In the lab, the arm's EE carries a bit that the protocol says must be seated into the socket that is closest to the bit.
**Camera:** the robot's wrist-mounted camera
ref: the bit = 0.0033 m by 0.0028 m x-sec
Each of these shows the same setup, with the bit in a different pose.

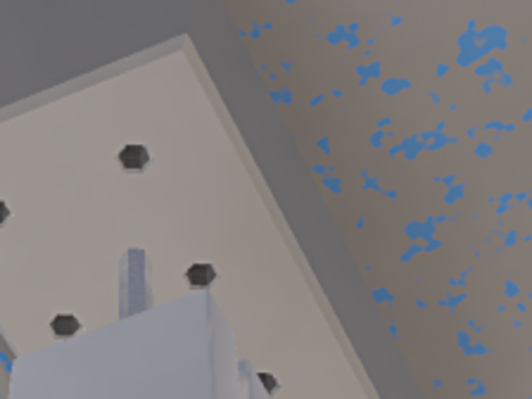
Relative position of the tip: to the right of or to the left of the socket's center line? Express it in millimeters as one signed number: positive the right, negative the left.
0.0
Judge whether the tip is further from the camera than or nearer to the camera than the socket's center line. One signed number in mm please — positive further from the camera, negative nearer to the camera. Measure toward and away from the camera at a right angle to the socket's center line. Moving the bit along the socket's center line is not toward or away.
0.0
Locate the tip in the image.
(135, 258)
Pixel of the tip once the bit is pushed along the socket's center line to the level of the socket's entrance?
(134, 158)
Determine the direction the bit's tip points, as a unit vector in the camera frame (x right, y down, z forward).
[0.01, -0.41, 0.91]

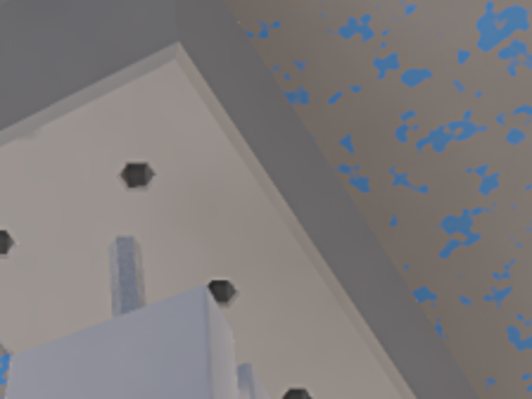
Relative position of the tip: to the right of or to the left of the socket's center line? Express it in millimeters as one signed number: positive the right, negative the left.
-1.3
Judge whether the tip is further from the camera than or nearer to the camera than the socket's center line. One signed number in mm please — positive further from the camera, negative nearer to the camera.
0.8
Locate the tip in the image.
(124, 245)
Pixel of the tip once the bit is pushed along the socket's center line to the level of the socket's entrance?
(124, 183)
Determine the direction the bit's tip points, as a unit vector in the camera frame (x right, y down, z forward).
[-0.04, -0.47, 0.88]

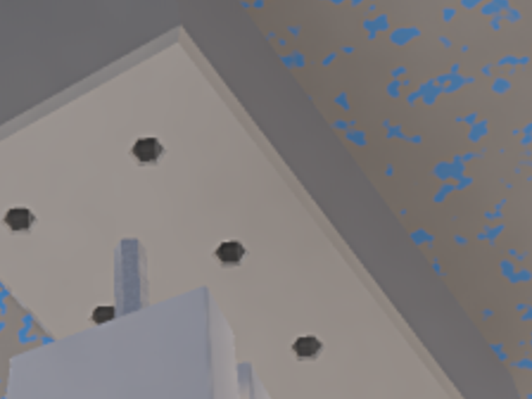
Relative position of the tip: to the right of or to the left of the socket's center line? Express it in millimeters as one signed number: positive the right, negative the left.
-2.6
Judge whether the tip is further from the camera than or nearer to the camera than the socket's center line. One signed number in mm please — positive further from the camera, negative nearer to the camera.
-3.0
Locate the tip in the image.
(129, 248)
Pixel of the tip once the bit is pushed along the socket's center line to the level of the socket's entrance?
(122, 131)
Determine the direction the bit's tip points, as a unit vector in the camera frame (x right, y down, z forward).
[-0.02, -0.46, 0.89]

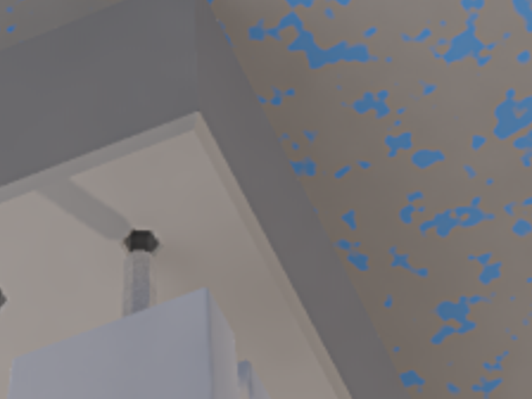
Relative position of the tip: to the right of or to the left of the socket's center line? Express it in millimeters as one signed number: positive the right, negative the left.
0.0
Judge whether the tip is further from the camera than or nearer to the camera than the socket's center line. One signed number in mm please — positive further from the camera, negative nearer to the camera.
0.0
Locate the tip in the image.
(140, 260)
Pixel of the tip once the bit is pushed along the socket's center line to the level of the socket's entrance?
(140, 245)
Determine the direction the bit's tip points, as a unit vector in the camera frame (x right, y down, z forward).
[0.03, -0.40, 0.91]

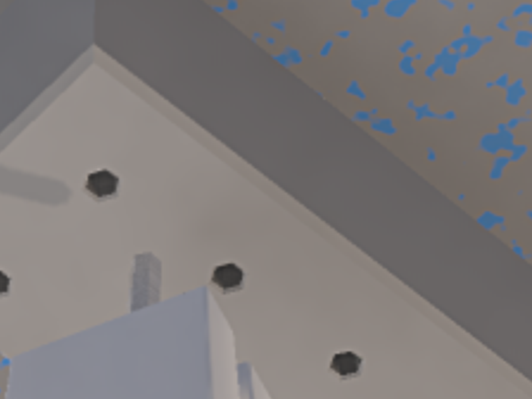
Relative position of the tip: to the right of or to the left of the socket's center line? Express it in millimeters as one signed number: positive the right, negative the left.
4.5
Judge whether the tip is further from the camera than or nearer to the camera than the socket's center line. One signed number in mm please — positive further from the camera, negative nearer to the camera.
3.8
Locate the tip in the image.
(146, 263)
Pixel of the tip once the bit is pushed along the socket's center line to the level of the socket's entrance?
(145, 214)
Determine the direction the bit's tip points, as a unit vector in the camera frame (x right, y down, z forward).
[0.06, -0.39, 0.92]

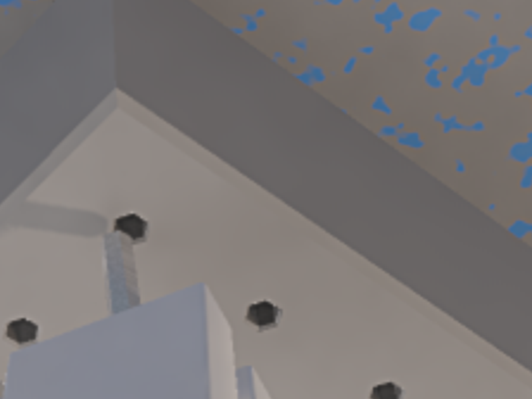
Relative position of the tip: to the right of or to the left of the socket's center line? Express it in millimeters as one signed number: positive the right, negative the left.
-1.5
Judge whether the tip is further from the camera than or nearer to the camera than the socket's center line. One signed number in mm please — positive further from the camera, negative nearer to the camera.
-0.2
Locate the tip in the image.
(115, 240)
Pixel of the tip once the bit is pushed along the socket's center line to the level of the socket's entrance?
(115, 229)
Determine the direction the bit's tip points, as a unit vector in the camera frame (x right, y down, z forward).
[-0.09, -0.50, 0.86]

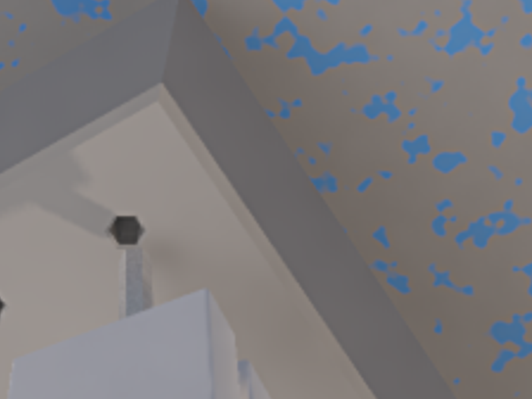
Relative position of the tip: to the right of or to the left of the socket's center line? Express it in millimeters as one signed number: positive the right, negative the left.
1.4
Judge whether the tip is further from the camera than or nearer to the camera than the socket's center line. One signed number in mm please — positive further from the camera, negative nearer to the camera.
1.0
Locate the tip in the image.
(135, 258)
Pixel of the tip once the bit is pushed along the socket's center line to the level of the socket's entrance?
(138, 243)
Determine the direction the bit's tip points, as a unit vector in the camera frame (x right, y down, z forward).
[0.01, -0.41, 0.91]
